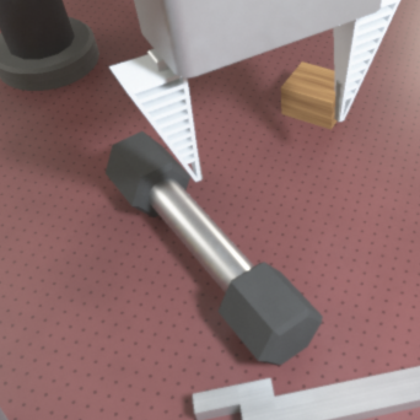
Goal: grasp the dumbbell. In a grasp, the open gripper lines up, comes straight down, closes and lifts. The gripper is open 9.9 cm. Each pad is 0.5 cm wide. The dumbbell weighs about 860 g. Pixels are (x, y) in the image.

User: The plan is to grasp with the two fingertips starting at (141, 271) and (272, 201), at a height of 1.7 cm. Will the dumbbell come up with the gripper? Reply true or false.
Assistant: true
